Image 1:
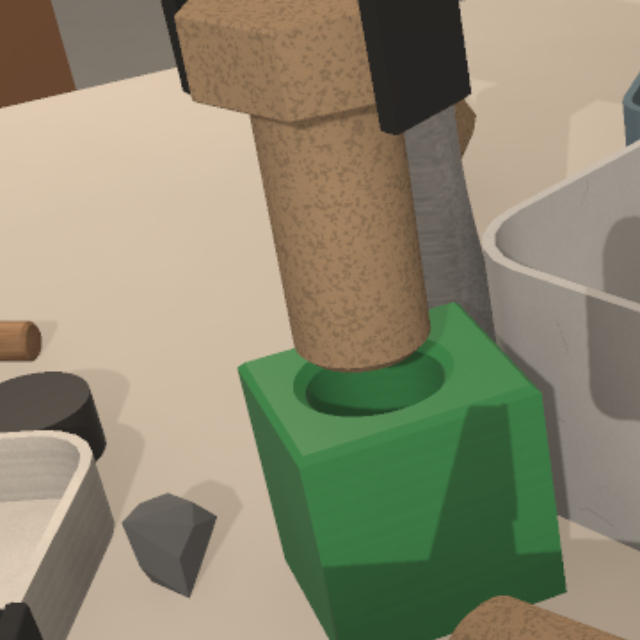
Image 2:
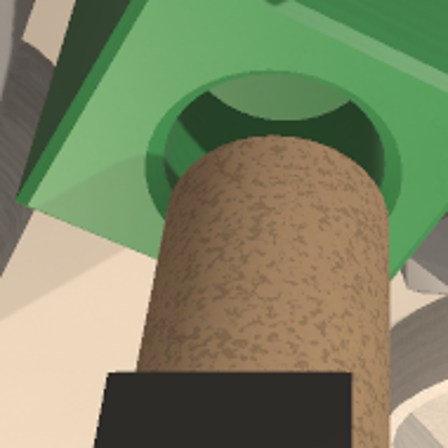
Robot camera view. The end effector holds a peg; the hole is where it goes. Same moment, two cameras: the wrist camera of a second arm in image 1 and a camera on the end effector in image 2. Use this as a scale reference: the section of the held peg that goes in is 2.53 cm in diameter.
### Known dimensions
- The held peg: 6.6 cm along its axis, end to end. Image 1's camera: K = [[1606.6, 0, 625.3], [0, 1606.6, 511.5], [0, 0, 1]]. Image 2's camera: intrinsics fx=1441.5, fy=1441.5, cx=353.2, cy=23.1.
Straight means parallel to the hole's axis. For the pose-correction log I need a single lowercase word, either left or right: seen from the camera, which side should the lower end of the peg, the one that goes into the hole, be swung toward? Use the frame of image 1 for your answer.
right
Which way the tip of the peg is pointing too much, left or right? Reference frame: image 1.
It points too much to the left.
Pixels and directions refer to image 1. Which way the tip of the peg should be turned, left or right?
It should be turned to the right.
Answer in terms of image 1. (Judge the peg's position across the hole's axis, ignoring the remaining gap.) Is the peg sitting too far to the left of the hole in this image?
Yes
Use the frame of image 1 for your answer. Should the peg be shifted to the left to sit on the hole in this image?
No
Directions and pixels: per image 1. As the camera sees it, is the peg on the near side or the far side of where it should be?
the near side
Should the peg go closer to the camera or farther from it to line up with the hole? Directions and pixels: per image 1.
Farther
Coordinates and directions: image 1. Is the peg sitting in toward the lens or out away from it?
in
